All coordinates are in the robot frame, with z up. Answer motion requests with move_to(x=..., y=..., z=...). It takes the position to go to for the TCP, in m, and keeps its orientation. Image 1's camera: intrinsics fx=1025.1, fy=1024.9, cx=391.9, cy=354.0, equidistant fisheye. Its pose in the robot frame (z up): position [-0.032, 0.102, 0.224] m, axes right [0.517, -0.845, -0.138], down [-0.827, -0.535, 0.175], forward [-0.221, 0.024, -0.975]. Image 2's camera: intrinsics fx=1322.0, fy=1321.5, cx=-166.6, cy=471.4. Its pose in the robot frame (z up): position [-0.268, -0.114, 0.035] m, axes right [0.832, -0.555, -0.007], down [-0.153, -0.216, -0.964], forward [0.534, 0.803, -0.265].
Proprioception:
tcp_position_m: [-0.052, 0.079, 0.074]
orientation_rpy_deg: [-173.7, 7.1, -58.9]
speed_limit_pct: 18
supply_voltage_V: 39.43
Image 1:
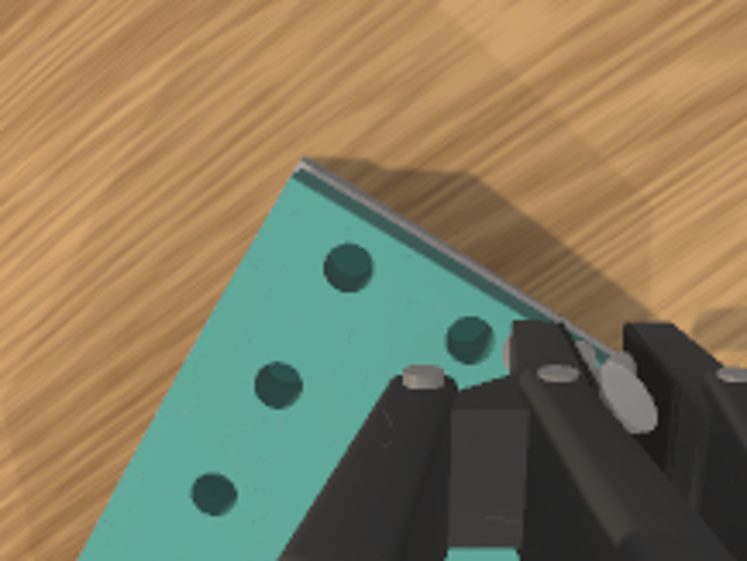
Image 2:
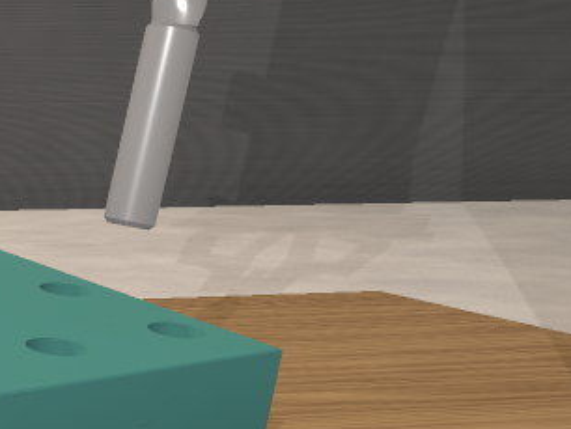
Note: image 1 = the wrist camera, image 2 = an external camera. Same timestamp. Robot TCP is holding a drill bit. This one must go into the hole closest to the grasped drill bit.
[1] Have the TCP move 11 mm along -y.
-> move_to(x=-0.052, y=0.068, z=0.074)

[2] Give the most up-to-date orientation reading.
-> [-173.7, 7.1, -58.9]
